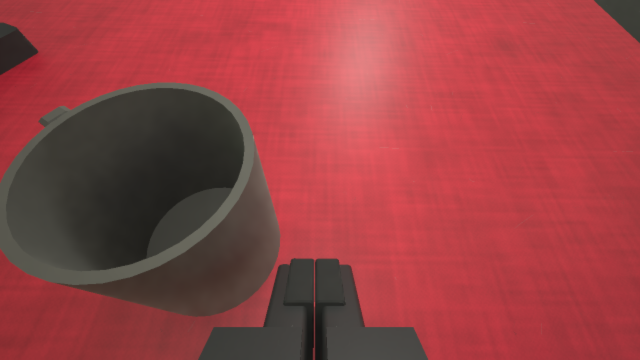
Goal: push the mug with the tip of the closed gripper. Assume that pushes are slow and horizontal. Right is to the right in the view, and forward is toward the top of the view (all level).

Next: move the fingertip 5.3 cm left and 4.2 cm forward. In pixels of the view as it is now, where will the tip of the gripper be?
(196, 188)

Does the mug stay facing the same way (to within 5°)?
No
